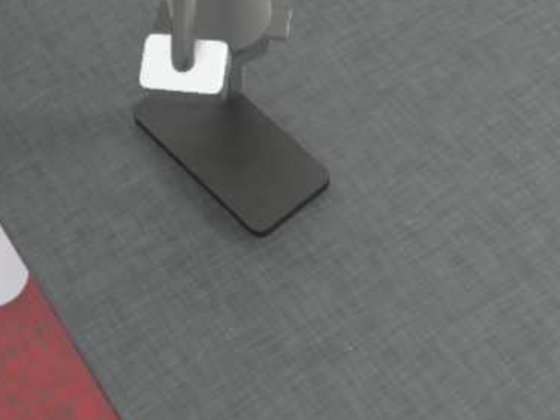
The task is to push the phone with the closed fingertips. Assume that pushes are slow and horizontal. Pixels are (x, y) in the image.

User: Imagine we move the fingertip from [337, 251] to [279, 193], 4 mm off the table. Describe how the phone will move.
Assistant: It slides along with almost no turn.
